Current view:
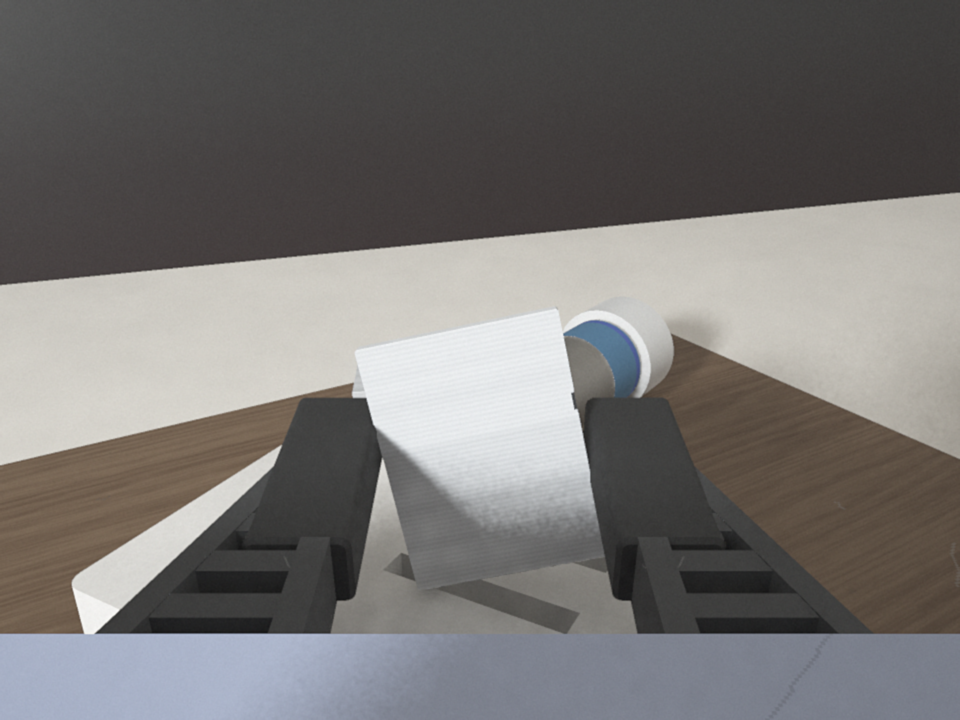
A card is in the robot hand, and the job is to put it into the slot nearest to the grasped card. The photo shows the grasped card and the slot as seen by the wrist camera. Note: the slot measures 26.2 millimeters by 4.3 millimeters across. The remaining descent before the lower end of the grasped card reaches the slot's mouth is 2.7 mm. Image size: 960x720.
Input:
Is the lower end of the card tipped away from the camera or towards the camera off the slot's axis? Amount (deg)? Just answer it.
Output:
Towards, 8°
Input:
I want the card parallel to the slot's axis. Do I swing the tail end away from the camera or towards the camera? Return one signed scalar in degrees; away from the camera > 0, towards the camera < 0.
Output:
-8
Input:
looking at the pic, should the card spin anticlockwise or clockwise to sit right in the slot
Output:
clockwise
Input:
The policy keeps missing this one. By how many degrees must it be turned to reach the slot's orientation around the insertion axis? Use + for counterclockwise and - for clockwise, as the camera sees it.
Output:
-28°
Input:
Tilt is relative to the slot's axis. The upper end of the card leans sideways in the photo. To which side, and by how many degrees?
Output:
Left, 12°
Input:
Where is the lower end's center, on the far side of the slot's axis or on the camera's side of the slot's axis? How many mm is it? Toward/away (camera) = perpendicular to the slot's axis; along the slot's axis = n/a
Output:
Far side, 0.6 mm
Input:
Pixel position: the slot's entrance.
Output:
[477, 590]
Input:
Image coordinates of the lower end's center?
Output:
[511, 570]
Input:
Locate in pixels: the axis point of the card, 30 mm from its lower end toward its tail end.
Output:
[459, 344]
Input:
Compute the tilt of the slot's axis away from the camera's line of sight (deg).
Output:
51°
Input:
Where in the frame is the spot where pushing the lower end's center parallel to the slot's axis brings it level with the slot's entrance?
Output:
[511, 587]
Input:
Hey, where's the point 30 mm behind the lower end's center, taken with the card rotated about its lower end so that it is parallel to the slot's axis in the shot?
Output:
[512, 350]
